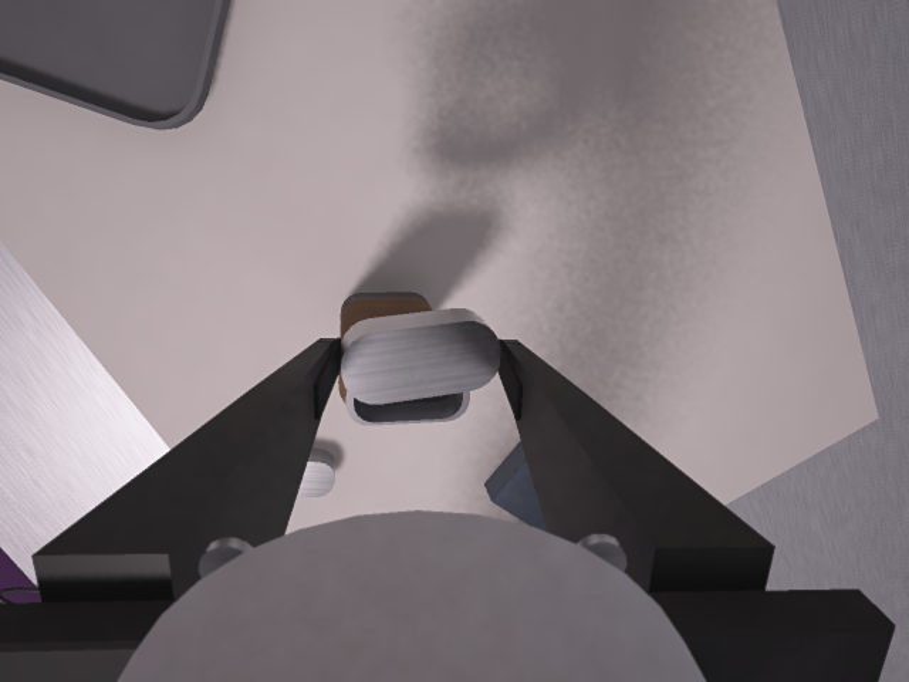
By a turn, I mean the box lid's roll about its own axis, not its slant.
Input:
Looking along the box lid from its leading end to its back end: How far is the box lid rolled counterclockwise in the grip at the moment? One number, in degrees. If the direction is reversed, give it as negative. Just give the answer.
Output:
-5.8
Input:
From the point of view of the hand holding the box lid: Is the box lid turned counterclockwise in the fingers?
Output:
yes
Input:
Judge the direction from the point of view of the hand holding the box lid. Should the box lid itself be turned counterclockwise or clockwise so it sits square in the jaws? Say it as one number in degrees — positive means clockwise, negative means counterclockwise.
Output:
5.8
